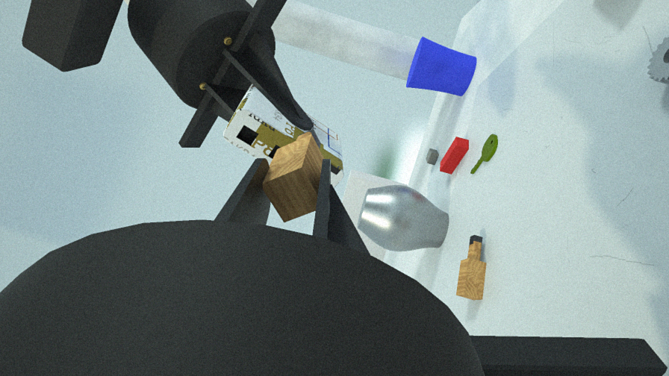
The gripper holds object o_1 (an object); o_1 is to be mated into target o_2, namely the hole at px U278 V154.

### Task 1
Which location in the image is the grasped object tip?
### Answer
(309, 139)
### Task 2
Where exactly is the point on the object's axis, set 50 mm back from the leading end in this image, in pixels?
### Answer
(293, 193)
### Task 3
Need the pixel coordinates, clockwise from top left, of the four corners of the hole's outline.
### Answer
(276, 144), (289, 152), (281, 164), (267, 156)
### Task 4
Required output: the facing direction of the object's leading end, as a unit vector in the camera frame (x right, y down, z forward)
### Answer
[0.04, -0.48, 0.88]
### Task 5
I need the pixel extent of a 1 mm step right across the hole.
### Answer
1.9
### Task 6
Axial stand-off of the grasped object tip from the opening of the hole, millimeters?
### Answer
24 mm
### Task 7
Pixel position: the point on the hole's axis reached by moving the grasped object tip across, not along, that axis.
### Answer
(273, 177)
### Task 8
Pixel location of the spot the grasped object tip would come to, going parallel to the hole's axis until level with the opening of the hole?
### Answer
(311, 119)
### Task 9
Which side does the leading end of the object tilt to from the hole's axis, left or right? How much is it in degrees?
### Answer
Right, 5.1 degrees
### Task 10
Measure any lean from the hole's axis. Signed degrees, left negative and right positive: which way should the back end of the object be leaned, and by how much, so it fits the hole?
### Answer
+5.1°
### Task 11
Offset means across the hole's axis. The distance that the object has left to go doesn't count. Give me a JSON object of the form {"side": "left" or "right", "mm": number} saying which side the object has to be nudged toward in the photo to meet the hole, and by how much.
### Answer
{"side": "left", "mm": 14}
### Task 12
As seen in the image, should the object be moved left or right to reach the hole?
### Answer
Left
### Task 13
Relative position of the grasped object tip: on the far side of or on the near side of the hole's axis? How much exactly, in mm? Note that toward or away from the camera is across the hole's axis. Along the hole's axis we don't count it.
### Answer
Near side, 24 mm
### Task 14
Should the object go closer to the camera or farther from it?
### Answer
Farther
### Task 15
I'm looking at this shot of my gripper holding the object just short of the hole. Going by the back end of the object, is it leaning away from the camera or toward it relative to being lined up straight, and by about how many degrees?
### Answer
Toward the camera, 3.9°
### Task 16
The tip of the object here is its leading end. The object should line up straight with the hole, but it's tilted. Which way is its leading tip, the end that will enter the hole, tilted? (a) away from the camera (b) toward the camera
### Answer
a
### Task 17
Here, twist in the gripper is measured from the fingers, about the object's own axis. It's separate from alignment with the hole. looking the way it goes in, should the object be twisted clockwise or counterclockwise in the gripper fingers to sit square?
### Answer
clockwise
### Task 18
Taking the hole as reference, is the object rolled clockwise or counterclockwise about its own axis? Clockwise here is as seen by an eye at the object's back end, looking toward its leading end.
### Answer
Clockwise
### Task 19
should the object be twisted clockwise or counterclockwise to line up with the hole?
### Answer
counterclockwise
